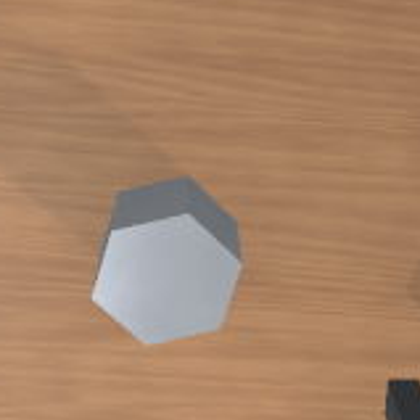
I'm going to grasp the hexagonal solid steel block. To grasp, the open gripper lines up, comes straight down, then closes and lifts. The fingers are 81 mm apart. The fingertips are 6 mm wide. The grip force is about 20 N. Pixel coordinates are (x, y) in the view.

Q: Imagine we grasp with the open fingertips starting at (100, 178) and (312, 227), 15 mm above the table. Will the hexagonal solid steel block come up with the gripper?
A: No
